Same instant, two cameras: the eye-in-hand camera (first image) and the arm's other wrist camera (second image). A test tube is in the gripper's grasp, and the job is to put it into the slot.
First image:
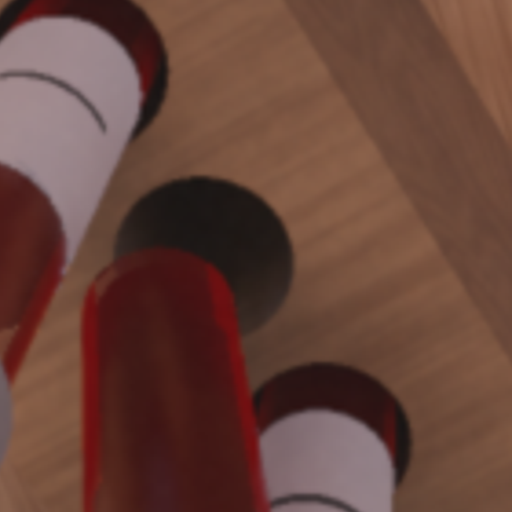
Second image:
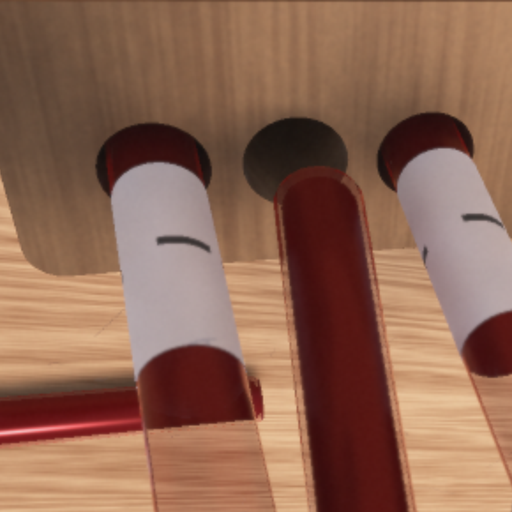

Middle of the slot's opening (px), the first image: (203, 261)
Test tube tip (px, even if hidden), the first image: (157, 313)
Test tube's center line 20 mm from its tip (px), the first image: (172, 463)
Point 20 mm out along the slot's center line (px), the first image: (162, 393)
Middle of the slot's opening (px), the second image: (296, 163)
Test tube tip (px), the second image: (318, 196)
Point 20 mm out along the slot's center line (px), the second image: (334, 286)
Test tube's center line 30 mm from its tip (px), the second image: (352, 441)
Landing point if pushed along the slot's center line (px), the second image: (303, 149)
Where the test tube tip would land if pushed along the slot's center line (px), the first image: (174, 264)
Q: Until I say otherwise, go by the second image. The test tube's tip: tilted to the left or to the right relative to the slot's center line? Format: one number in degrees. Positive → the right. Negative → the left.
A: 7
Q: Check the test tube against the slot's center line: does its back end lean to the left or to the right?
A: Left
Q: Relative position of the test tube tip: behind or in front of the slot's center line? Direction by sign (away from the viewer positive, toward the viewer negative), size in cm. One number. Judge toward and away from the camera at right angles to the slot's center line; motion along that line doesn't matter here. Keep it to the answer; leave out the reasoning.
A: -0.15
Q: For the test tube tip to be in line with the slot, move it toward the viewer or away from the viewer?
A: Away
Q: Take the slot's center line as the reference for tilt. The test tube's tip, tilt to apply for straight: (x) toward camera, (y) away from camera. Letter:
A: y
